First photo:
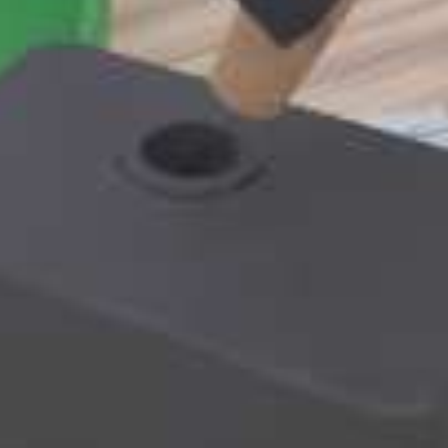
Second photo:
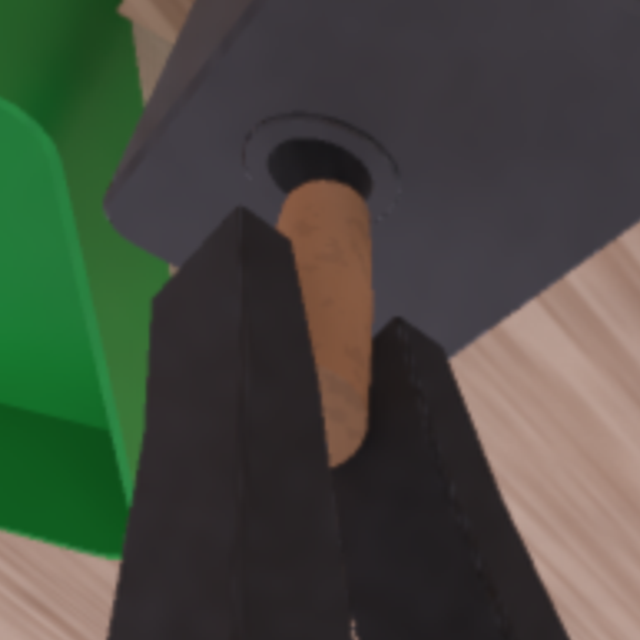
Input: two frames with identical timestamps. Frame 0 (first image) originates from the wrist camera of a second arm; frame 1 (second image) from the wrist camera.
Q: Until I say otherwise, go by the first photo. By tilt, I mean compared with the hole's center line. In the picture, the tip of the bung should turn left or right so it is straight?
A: right

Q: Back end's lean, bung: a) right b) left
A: a

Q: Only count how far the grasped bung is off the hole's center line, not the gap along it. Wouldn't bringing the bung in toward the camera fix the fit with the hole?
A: No

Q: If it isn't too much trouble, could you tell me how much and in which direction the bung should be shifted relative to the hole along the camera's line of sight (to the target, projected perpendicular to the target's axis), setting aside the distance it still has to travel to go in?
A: 4.5 mm away from the camera

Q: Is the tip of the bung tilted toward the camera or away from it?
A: away
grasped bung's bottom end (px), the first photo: (247, 89)
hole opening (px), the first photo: (191, 149)
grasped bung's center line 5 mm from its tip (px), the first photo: (260, 65)
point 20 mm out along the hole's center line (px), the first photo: (192, 33)
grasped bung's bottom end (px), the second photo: (325, 219)
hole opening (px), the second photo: (319, 175)
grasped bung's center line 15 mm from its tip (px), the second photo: (316, 283)
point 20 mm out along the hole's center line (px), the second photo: (279, 288)
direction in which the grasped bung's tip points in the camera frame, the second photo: [0.15, -0.49, 0.86]
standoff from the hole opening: 13.4 mm
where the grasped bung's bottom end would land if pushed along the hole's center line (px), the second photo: (351, 143)
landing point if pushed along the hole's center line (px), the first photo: (245, 166)

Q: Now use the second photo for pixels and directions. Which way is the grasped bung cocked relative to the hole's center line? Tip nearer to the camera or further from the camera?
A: further

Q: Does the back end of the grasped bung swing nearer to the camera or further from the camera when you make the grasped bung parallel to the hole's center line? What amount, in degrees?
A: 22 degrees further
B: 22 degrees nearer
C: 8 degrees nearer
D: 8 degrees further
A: A

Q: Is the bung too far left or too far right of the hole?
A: right
